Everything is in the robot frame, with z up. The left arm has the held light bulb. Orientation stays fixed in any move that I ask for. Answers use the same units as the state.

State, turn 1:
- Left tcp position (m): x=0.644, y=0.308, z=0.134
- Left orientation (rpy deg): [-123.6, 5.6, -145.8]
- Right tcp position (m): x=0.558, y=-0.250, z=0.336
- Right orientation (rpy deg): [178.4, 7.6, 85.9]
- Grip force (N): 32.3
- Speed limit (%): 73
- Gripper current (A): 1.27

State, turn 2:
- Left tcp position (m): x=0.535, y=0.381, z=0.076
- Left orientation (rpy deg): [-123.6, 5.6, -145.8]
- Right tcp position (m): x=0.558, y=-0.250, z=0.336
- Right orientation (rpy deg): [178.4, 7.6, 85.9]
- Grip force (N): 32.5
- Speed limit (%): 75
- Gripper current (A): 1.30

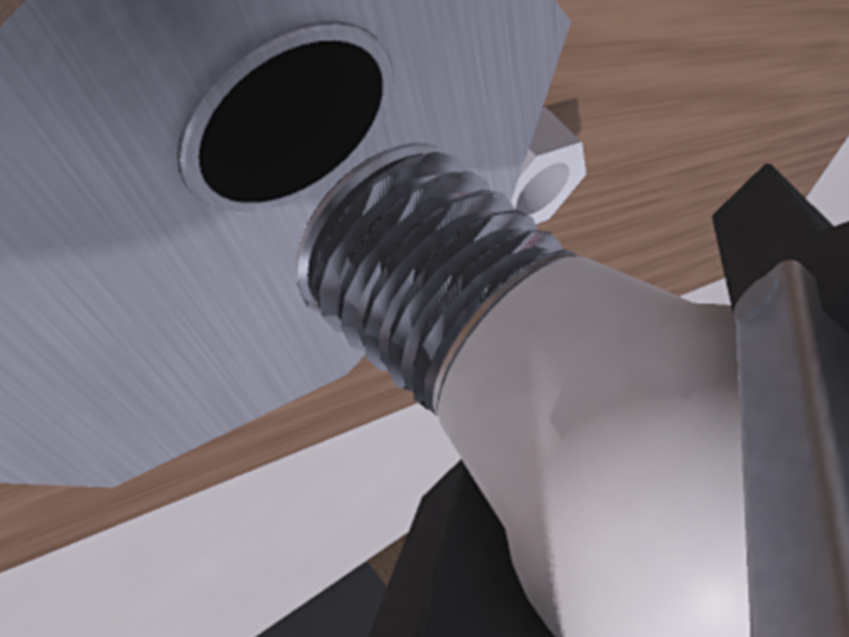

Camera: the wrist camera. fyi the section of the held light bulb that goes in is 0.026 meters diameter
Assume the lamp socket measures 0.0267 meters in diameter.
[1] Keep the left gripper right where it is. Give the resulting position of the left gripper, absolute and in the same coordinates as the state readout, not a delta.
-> x=0.535, y=0.381, z=0.076
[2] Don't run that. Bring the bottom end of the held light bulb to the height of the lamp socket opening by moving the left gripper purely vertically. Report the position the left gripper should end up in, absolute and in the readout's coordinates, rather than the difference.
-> x=0.535, y=0.381, z=0.057
